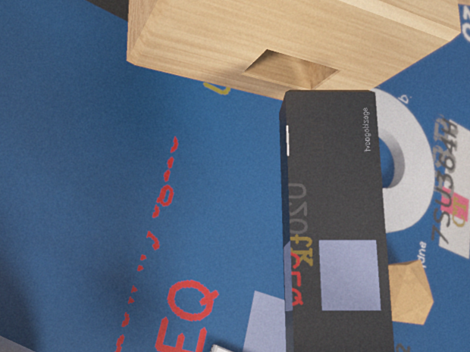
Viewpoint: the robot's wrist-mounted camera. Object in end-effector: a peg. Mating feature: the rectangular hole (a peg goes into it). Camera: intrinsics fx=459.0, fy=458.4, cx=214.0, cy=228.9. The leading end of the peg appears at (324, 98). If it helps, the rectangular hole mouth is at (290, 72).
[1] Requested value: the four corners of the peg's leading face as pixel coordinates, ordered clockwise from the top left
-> (289, 89), (367, 89), (356, 106), (284, 106)

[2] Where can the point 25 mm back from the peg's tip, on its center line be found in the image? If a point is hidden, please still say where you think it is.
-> (330, 203)

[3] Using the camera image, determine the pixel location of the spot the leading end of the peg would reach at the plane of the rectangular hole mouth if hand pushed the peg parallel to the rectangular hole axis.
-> (322, 58)

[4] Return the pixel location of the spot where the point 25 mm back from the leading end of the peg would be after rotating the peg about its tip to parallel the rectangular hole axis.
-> (330, 203)

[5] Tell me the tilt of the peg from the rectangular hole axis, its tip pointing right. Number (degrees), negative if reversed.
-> 0

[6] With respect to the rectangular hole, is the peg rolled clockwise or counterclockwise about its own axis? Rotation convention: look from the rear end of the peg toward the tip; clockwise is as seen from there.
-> counterclockwise

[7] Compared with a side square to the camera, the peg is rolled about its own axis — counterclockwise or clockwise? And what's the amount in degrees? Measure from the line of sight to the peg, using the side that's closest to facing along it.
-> 15° clockwise

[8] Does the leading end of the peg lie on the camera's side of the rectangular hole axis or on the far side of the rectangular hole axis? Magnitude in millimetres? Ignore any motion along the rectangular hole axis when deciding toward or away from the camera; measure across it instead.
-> 4.7 mm to the camera's side

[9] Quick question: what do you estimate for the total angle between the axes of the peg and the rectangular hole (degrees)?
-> 0
